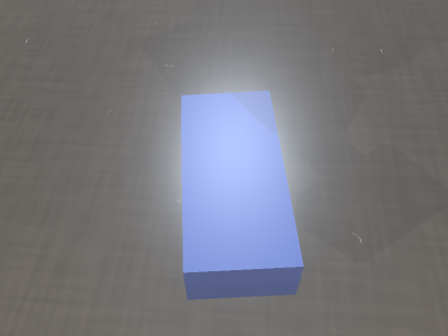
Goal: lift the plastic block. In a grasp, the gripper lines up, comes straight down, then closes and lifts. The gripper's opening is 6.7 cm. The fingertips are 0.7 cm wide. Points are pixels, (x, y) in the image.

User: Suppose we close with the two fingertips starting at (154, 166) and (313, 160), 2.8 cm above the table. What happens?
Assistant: The fingers miss it, and close on air.
